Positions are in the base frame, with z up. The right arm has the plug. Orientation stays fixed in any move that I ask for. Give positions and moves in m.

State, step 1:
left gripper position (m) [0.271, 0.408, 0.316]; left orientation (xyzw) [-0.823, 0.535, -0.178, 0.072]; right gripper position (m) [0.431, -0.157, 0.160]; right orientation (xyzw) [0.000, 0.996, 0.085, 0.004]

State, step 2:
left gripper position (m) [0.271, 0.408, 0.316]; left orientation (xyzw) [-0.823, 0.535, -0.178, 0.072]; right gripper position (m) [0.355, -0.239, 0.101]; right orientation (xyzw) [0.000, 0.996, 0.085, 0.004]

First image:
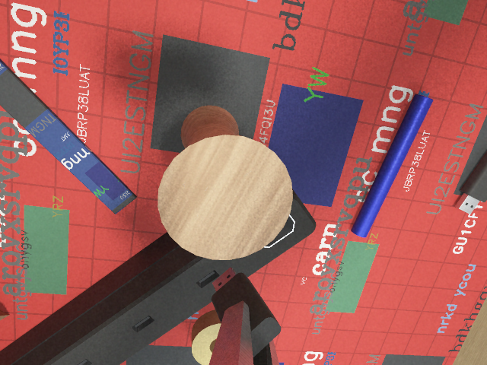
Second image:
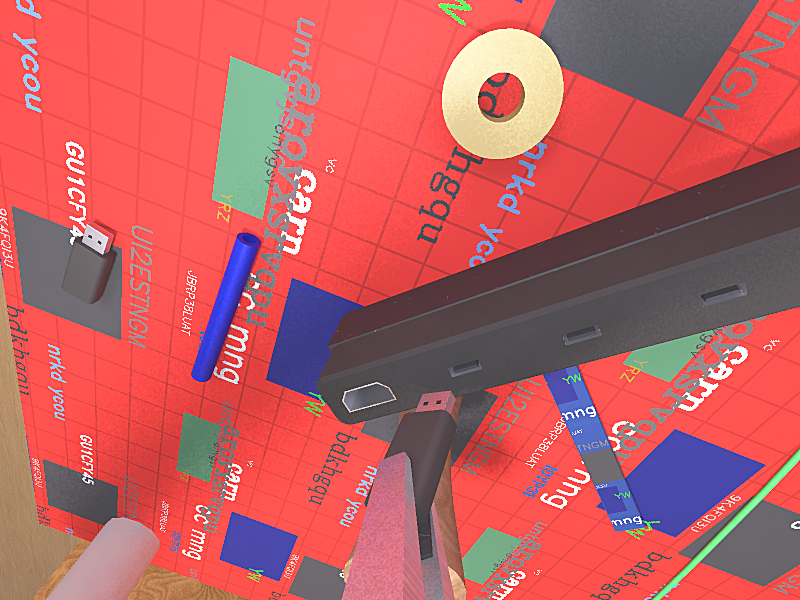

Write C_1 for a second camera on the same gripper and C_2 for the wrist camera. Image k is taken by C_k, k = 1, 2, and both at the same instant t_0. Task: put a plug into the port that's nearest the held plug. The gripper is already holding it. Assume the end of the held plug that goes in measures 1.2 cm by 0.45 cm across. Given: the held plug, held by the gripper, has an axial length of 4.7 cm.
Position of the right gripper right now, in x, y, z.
[0.355, -0.239, 0.101]
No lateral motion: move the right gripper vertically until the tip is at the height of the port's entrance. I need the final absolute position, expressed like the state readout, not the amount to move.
[0.355, -0.239, 0.091]
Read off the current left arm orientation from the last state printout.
[-0.823, 0.535, -0.178, 0.072]
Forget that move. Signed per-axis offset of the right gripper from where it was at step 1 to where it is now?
[-0.076, -0.082, -0.059]
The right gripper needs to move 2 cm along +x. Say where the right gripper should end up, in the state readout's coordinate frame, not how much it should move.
[0.375, -0.239, 0.101]
